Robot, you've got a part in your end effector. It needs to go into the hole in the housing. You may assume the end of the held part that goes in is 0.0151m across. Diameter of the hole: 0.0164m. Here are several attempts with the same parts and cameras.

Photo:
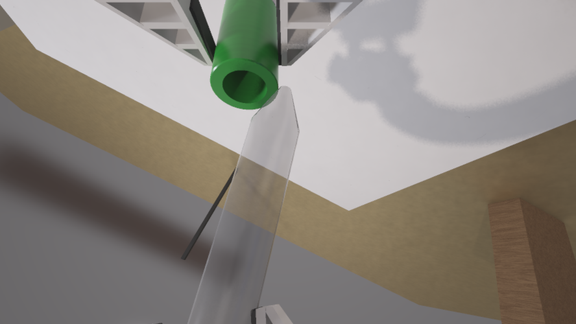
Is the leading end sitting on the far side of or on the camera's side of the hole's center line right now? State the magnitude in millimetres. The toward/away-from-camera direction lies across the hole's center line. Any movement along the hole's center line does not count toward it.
Camera's side, 10.5 mm
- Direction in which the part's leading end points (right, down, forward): [0.23, -0.93, 0.28]
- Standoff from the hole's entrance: 9.6 mm

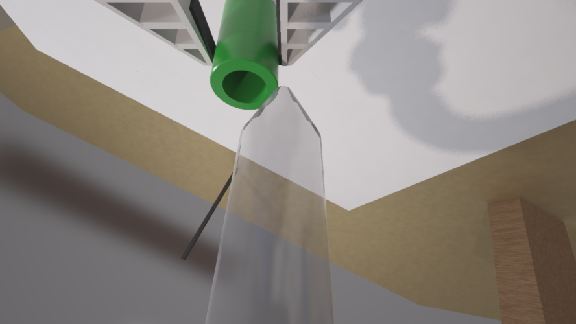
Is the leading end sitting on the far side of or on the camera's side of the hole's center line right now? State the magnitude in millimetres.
Camera's side, 26.2 mm
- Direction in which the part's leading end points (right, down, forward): [0.03, -0.85, 0.52]
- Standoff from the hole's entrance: 26.3 mm

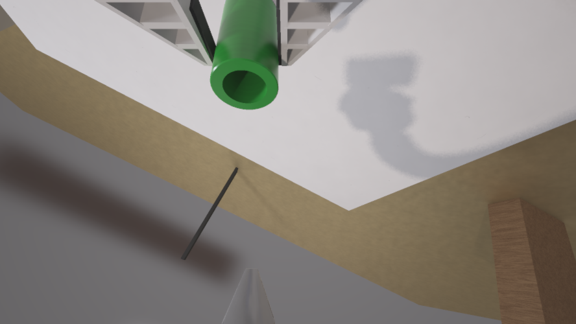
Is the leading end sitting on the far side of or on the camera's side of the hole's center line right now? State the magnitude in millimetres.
Far side, 14.3 mm
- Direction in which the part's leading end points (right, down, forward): [-0.01, -0.91, 0.41]
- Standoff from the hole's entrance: 60.9 mm

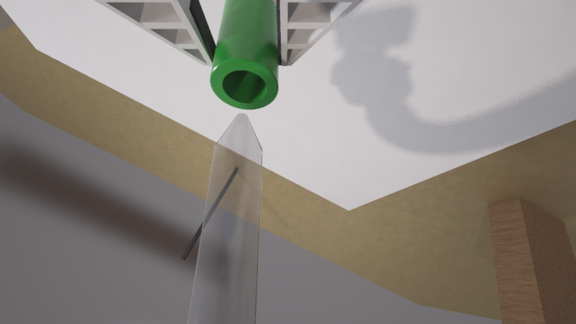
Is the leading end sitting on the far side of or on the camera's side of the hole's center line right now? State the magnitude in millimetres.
0.0 mm
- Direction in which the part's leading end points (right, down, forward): [-0.01, -0.90, 0.44]
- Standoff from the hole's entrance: 13.2 mm

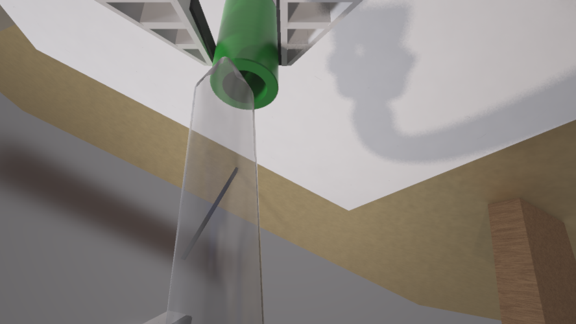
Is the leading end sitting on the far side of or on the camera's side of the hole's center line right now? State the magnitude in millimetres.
Camera's side, 15.3 mm
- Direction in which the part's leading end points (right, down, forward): [-0.10, -0.89, 0.45]
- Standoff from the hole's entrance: 6.8 mm

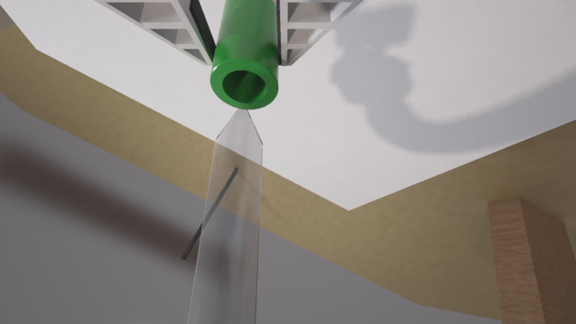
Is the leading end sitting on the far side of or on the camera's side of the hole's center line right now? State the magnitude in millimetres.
Camera's side, 0.1 mm
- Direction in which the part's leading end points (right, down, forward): [-0.01, -0.90, 0.44]
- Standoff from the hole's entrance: 10.9 mm

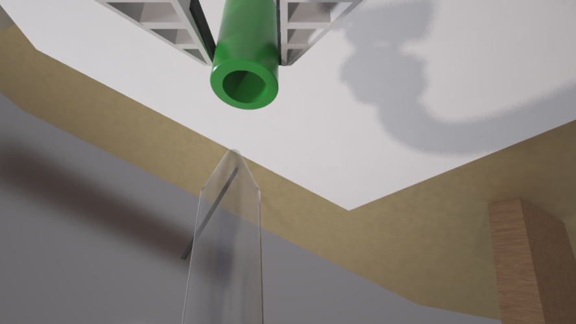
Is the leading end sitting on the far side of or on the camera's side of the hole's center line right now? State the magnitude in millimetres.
Camera's side, 4.2 mm
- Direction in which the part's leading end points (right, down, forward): [-0.09, -0.83, 0.56]
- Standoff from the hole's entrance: 30.2 mm

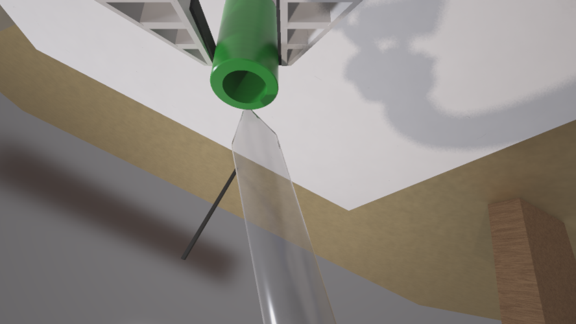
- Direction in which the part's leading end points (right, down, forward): [-0.26, -0.84, 0.47]
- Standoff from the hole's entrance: 11.5 mm
